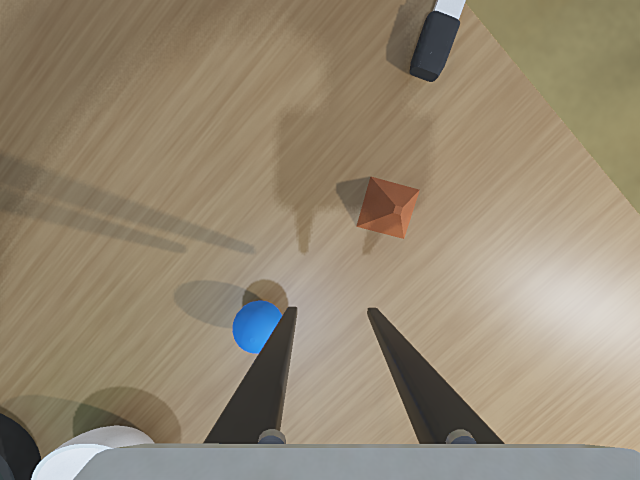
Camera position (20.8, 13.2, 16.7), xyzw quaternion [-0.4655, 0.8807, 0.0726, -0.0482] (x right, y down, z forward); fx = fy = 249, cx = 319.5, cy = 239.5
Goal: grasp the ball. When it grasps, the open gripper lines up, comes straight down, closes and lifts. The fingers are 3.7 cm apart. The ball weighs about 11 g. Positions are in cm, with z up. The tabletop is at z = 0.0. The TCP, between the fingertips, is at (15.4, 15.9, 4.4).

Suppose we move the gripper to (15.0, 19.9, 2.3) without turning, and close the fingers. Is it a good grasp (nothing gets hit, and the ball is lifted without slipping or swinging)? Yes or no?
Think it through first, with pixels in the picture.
Open fingertips: (250, 335) and (309, 335)
Their height above the table: 2.3 cm
Way in: a finger hits the ball at (246, 340).
Answer: No

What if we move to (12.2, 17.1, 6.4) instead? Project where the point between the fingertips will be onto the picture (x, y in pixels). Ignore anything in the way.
(350, 395)

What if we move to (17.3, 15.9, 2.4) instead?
(312, 270)

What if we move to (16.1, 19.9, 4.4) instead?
(263, 340)

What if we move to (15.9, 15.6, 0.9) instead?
(327, 278)
